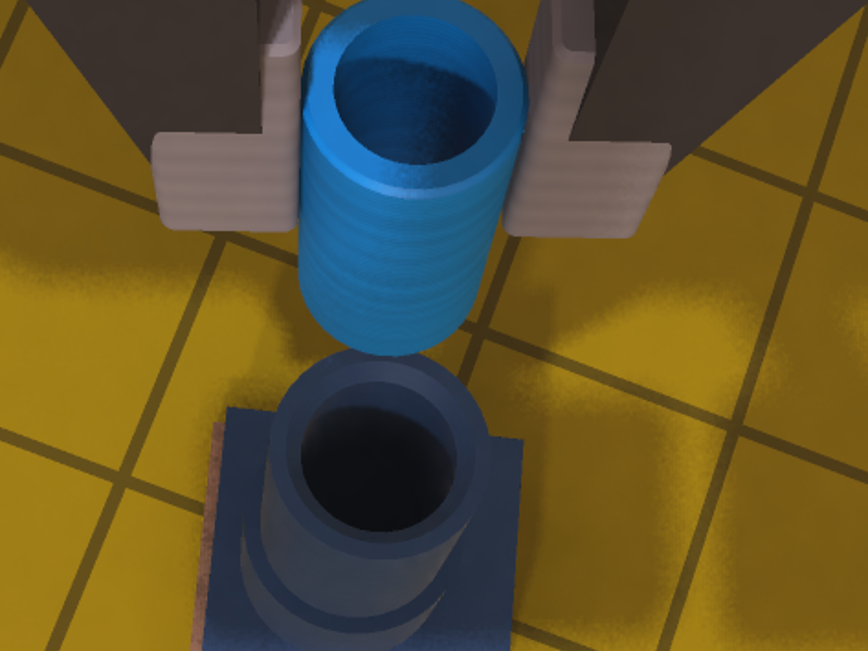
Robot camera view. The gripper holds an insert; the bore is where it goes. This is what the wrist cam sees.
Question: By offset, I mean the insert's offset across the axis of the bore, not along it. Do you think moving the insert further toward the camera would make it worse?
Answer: No
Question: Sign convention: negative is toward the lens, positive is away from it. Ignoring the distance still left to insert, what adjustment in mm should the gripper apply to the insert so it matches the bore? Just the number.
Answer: -4.8
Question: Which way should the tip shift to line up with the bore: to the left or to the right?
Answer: Right
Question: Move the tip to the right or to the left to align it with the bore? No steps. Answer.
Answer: Right
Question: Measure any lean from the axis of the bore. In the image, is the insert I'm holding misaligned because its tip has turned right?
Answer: Yes
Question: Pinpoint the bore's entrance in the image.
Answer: (381, 451)
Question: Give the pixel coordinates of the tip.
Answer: (389, 270)
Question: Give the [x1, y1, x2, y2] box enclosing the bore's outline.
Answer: [301, 375, 459, 527]
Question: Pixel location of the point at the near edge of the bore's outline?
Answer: (358, 524)
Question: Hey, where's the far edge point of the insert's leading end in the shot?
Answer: (413, 190)
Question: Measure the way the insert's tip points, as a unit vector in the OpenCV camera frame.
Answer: [-0.04, 0.18, 0.98]
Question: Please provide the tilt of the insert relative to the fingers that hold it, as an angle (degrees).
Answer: 0°
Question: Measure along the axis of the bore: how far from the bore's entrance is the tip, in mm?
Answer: 29.9 mm
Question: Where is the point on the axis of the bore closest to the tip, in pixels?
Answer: (420, 336)
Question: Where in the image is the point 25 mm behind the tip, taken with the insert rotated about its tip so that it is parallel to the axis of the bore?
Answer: (432, 108)
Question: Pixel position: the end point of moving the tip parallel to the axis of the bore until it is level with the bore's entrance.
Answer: (355, 396)
